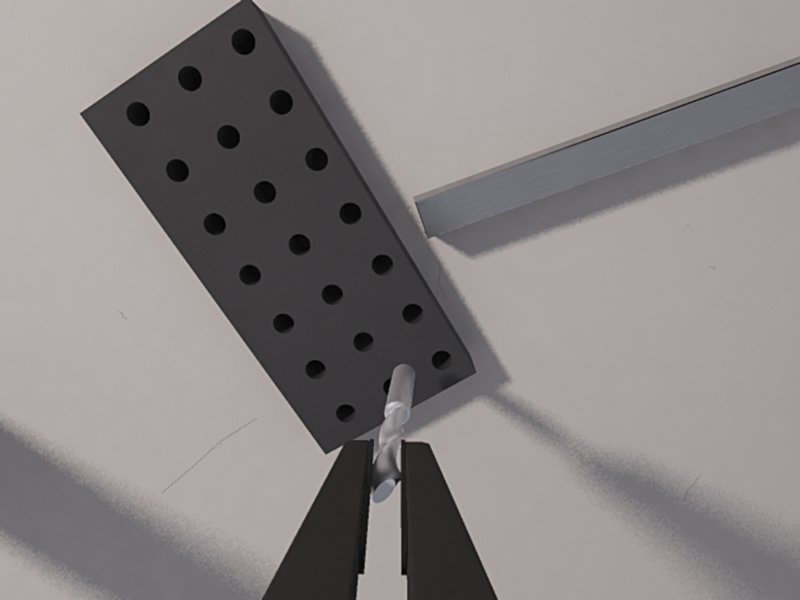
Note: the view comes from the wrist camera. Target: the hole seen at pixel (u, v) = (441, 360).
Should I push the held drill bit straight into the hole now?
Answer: No. Tilt the held drill bit's tail end 4.3 degrees right, pivoting on its leading end. Shift the held drill bit 15.7 mm right and 4.6 mm away from the camera. Then guide it straight in.
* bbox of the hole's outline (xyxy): [431, 350, 452, 369]
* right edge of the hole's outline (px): (452, 359)
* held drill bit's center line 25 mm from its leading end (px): (399, 401)
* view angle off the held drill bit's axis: 23.0 degrees
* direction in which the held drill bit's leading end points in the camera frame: [0.07, -0.26, 0.96]
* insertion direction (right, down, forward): [0.00, -0.27, 0.96]
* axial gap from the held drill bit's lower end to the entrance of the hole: 20.2 mm
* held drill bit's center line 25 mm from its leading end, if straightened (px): (404, 402)
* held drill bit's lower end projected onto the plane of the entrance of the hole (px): (403, 354)
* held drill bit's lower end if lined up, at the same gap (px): (445, 379)
